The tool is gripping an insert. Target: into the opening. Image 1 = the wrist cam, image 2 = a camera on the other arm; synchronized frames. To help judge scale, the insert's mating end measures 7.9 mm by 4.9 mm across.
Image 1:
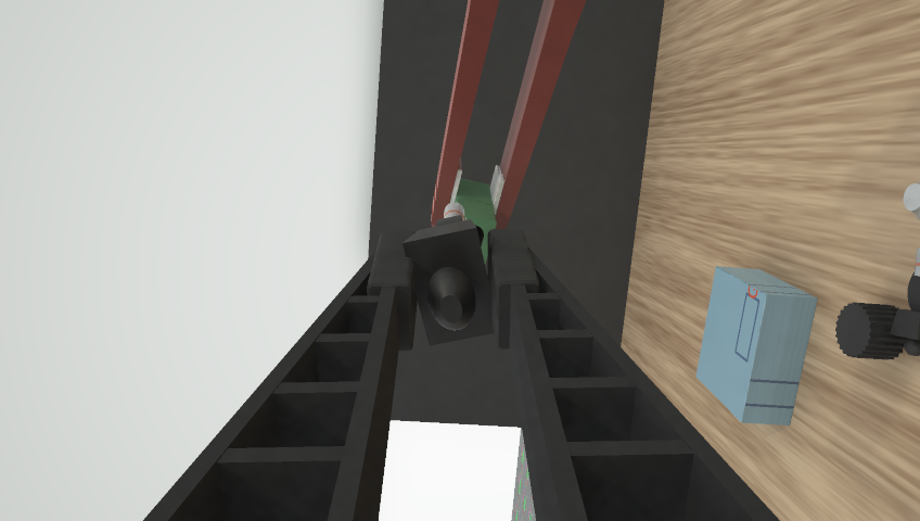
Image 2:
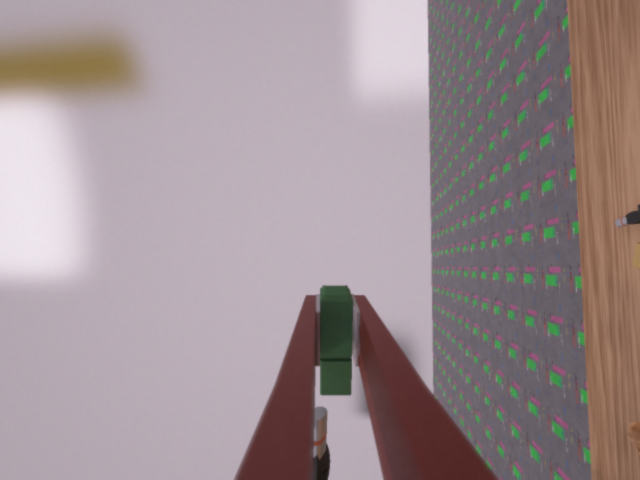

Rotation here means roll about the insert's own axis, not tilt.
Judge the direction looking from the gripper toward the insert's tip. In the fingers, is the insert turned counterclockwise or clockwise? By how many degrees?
counterclockwise, 12°
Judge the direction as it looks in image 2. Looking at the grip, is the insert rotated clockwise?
yes
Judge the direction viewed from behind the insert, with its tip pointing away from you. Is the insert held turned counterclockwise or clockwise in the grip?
counterclockwise
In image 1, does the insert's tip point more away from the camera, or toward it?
away
